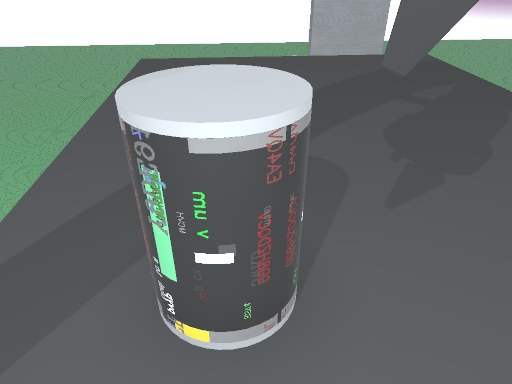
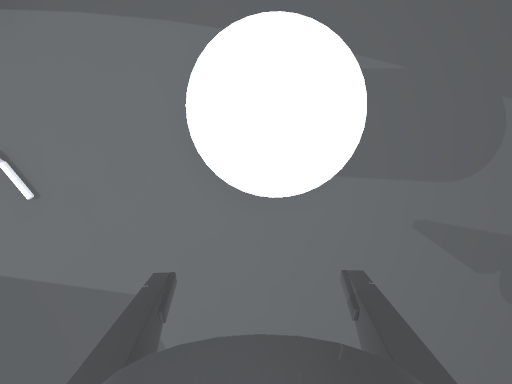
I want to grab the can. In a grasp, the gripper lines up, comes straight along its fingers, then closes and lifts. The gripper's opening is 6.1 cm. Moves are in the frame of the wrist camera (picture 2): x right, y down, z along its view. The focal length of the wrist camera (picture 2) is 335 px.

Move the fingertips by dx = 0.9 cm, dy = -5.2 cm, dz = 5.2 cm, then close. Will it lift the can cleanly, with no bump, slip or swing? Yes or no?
No

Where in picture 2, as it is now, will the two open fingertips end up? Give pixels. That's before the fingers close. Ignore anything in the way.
[217, 154] and [332, 152]

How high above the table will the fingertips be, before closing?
7.2 cm

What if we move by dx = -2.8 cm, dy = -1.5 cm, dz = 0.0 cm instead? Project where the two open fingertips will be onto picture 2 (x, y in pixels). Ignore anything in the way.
[102, 236] and [266, 234]

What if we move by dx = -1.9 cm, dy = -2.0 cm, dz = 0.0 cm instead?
[125, 221] and [288, 219]

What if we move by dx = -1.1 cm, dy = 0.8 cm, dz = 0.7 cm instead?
[153, 292] and [308, 291]
